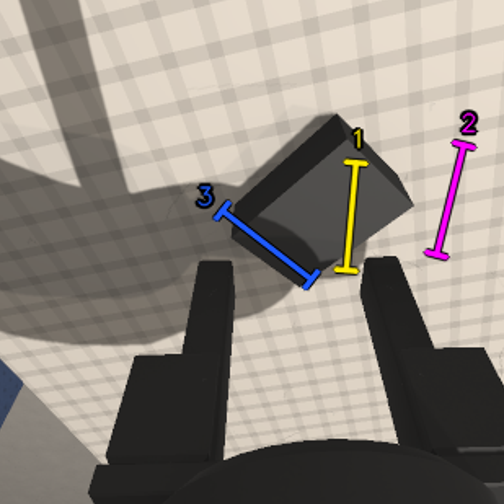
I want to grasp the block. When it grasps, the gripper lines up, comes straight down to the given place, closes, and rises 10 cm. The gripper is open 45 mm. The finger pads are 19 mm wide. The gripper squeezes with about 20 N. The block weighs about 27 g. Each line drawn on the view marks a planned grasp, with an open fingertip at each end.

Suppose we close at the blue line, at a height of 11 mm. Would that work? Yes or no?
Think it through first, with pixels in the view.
Open fingertips: [222, 210] and [311, 279]
Way in: clear.
The fingers overlap it by 8 mm from their tips.
Width at the pads: 31 mm
Once gripped, the pads press on it head-on.
Weight: about 27 g
Center of mass: [317, 205], 21 mm horizontally from the middle of where it's gripped
The pads can hold that.
Answer: Yes
